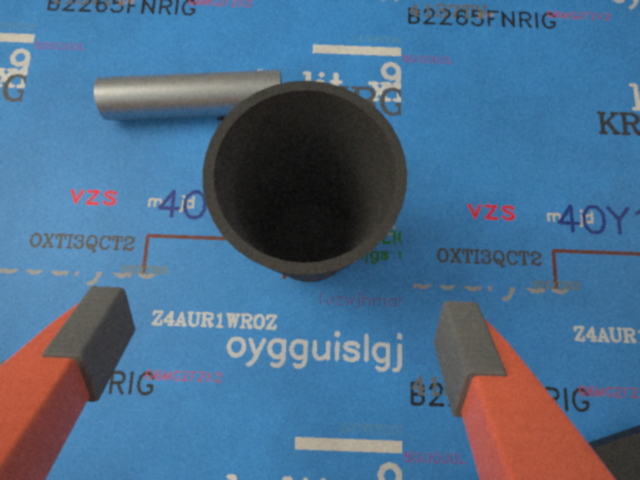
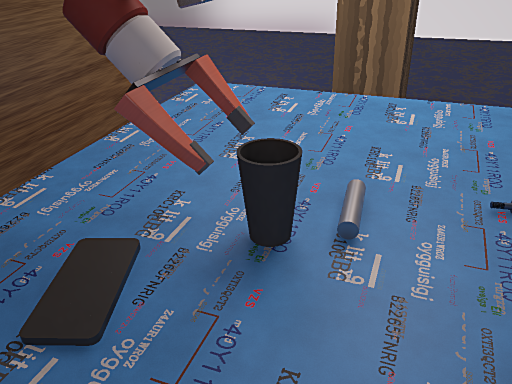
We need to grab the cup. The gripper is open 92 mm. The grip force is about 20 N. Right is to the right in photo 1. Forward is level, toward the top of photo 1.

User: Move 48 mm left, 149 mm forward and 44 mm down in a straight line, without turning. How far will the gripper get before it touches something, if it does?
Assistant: About 36 mm
